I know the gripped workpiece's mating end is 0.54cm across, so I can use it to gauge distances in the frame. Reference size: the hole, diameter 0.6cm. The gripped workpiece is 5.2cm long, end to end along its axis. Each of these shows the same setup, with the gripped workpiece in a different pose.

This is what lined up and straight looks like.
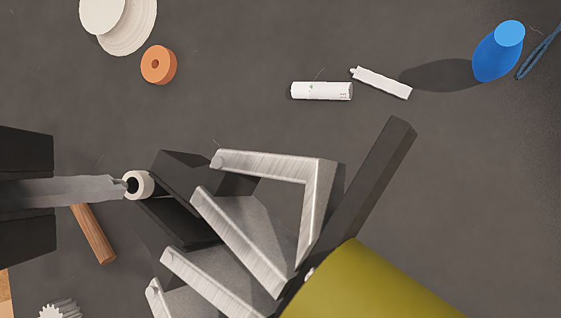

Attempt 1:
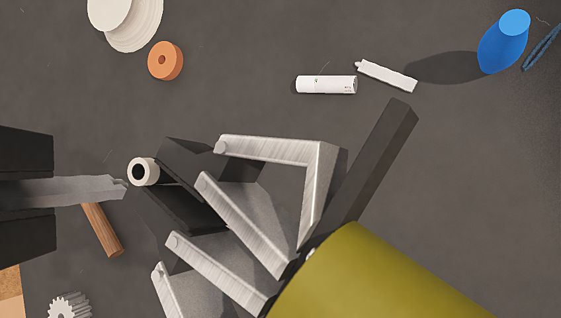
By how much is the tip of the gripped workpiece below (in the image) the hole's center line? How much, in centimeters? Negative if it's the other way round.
+0.51

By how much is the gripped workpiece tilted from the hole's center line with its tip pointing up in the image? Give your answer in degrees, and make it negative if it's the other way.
0

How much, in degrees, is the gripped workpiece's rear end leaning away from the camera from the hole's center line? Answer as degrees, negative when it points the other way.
-1

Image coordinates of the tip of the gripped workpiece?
[125, 185]

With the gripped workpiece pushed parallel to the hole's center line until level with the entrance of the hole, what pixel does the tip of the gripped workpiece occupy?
[138, 184]

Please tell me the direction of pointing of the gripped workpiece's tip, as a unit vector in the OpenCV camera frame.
[0.35, 0.01, 0.94]

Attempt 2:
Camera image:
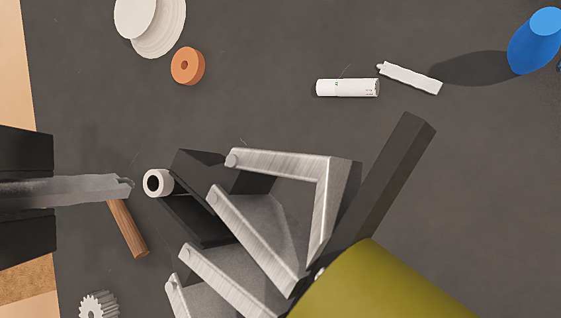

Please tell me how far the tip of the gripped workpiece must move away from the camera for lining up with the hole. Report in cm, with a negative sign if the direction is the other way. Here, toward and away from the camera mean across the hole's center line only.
0.00

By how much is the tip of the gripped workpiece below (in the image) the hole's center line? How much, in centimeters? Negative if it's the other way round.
0.00

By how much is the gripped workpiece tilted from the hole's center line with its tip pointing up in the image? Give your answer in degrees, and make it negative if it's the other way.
0

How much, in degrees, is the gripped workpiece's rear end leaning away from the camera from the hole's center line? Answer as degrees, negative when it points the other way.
0

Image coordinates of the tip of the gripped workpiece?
[132, 184]

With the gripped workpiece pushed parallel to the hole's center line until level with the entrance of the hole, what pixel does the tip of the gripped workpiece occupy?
[153, 183]

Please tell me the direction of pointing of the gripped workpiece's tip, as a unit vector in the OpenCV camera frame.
[0.44, 0.00, 0.90]

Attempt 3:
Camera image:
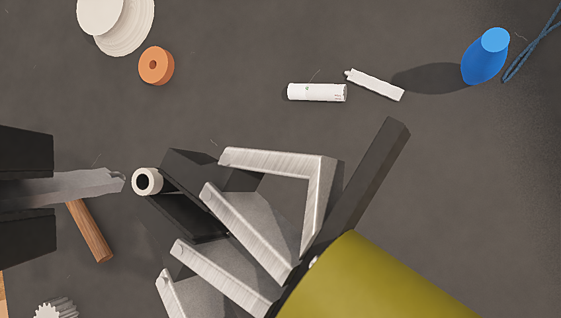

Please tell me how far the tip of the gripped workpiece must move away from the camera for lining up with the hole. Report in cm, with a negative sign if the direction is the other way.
+0.01

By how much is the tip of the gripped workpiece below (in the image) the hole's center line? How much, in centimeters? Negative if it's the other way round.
-0.18

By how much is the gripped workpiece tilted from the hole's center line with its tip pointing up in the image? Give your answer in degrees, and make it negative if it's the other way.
+4

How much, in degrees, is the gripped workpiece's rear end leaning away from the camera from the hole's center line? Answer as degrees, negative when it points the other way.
0

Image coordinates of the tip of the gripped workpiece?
[122, 178]

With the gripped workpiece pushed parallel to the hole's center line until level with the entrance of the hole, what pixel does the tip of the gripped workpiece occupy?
[142, 177]

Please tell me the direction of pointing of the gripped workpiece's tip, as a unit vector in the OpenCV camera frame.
[0.32, -0.05, 0.95]
